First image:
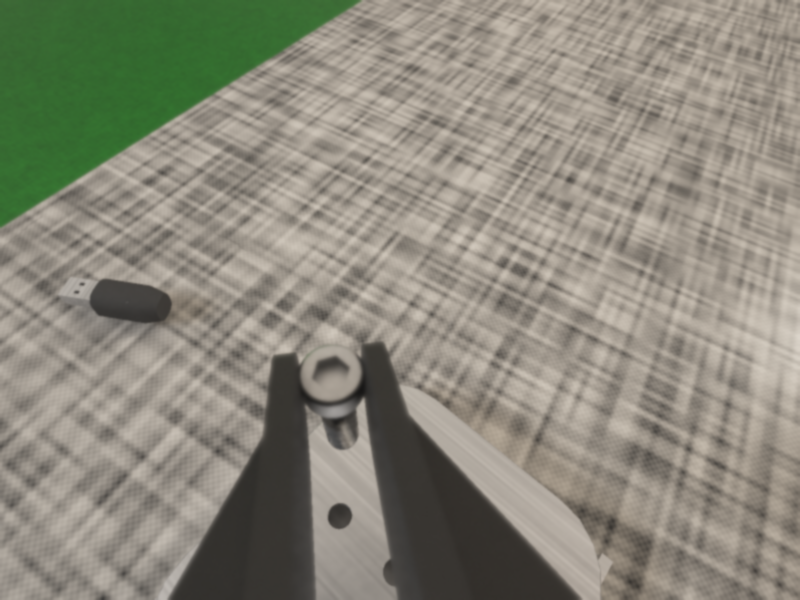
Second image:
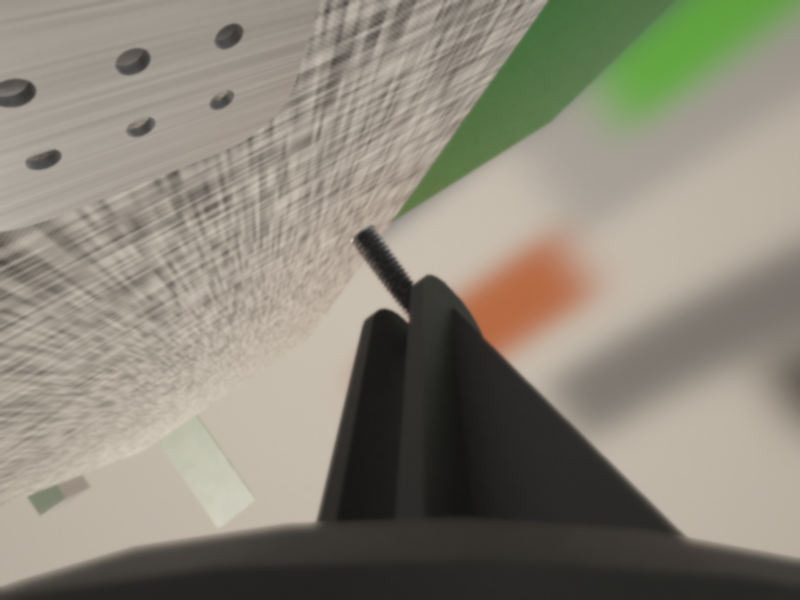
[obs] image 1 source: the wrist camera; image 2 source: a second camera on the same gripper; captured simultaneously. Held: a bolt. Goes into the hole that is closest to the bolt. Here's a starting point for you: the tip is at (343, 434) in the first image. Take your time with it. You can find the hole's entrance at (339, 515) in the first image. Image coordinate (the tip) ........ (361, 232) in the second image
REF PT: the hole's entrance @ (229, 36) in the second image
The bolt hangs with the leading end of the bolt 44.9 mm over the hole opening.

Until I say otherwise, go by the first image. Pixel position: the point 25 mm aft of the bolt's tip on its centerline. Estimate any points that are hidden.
(332, 379)
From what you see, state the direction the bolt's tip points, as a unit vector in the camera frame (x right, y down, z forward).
[-0.04, 0.54, 0.84]
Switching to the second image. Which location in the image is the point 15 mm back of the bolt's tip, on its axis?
(405, 292)
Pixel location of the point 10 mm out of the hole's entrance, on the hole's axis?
(259, 78)
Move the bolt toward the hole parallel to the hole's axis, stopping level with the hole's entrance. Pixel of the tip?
(233, 52)
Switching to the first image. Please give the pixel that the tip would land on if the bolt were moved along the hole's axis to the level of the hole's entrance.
(348, 497)
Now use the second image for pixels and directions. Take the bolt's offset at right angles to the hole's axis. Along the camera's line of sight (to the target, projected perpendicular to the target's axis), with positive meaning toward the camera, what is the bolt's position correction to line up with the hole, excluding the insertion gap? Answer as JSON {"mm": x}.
{"mm": 4.8}
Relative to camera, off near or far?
Far
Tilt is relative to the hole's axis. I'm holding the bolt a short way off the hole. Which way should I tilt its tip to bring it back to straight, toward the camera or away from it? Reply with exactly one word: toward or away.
toward
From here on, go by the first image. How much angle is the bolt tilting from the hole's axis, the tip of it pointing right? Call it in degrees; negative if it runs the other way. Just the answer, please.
1
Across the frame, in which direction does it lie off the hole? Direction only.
right
